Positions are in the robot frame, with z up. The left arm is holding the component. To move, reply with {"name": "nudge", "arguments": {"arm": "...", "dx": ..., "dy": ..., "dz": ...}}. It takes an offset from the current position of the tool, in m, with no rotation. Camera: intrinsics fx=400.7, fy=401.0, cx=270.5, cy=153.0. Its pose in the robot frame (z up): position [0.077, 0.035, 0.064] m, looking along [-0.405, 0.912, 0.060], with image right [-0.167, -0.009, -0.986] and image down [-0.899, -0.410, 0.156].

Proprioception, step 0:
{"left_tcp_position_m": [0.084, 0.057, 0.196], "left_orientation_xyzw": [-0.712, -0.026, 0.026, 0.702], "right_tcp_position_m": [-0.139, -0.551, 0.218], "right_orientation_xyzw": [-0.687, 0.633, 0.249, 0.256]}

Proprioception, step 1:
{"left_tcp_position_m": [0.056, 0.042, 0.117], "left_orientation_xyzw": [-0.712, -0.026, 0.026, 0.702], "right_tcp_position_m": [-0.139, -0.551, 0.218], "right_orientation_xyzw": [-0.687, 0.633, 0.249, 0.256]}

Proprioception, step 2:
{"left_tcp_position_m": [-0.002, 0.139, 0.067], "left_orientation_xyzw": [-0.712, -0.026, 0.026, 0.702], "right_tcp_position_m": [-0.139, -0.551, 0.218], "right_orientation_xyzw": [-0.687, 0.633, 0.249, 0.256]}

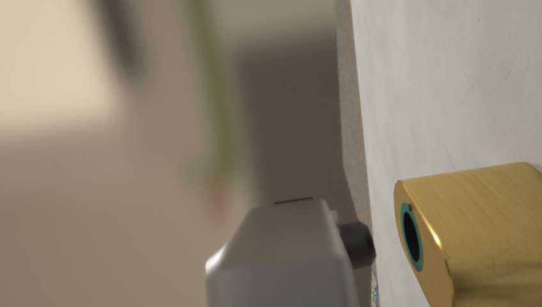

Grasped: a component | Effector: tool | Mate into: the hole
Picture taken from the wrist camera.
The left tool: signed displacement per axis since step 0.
[-0.086, 0.082, -0.129]
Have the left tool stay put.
{"name": "nudge", "arguments": {"arm": "left", "dx": 0.000, "dy": 0.000, "dz": 0.000}}
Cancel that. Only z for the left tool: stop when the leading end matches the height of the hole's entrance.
{"name": "nudge", "arguments": {"arm": "left", "dx": 0.000, "dy": 0.000, "dz": -0.010}}
